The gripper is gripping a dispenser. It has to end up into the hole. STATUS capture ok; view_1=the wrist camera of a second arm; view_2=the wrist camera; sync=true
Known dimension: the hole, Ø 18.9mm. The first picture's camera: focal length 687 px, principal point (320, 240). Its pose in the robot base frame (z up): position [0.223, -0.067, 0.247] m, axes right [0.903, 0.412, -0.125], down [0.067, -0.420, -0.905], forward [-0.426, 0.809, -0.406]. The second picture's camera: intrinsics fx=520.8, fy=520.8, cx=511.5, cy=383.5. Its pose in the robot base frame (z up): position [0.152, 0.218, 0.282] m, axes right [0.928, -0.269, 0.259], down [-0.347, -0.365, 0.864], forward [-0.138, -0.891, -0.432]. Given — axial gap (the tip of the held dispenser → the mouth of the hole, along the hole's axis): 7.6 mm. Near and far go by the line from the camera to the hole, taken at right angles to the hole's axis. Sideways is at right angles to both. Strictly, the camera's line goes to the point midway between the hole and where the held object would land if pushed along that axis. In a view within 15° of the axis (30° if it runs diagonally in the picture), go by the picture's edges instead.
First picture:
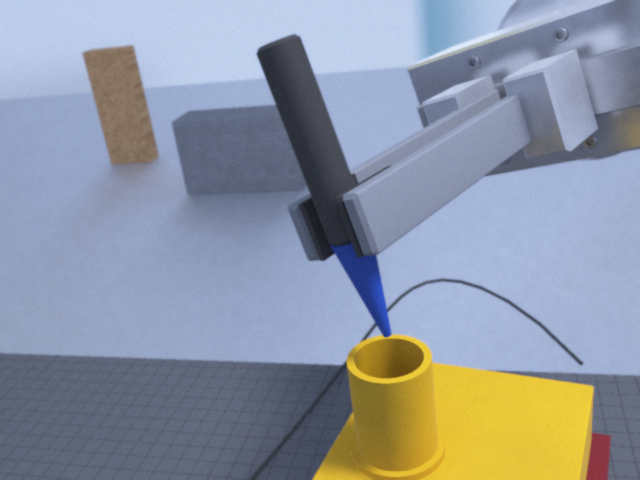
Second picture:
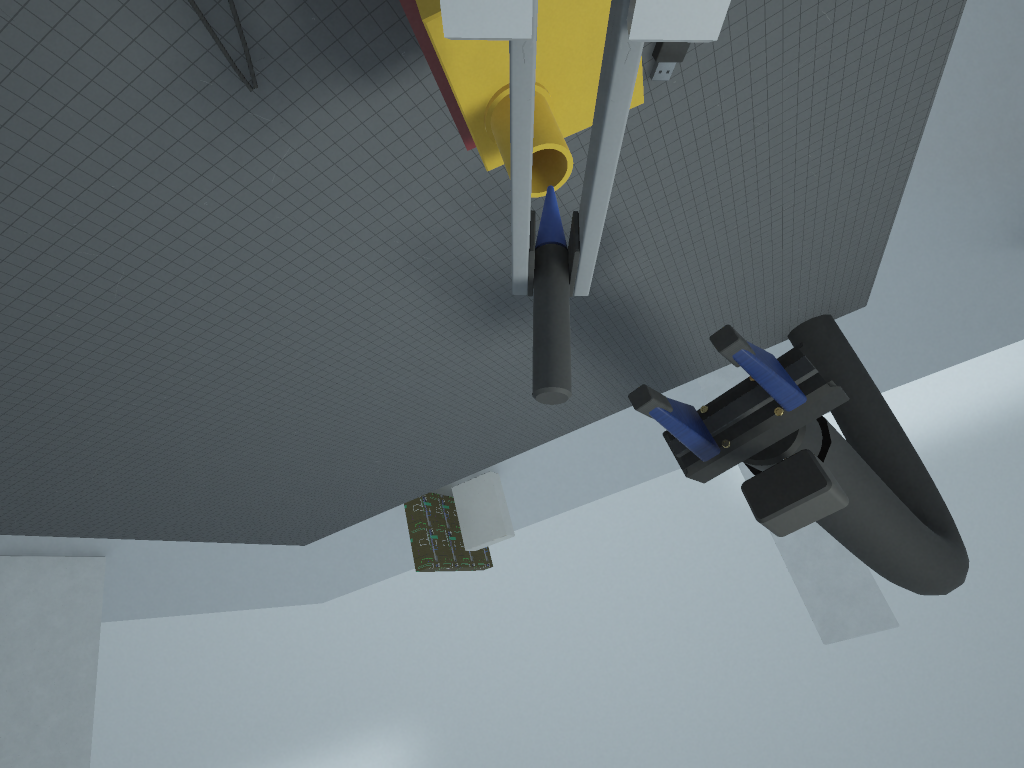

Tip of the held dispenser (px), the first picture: (387, 335)
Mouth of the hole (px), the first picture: (388, 357)
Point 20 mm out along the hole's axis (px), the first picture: (382, 292)
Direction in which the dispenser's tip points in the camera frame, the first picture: [0.35, 0.91, 0.23]
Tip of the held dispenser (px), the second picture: (550, 187)
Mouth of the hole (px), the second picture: (542, 171)
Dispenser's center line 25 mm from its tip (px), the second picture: (550, 244)
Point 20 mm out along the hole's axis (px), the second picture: (558, 212)
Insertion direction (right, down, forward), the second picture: [-0.26, -0.86, 0.43]
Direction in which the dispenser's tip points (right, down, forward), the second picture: [0.03, -0.91, 0.42]
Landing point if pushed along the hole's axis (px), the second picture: (544, 172)
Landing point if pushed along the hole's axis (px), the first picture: (390, 359)

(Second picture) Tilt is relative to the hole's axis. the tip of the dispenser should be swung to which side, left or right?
left

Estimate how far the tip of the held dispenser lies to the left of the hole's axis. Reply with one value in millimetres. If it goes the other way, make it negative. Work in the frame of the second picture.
-1

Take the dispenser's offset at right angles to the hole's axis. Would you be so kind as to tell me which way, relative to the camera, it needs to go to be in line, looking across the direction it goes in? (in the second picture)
Toward the camera

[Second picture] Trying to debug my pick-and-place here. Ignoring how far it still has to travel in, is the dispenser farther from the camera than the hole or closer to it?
Farther
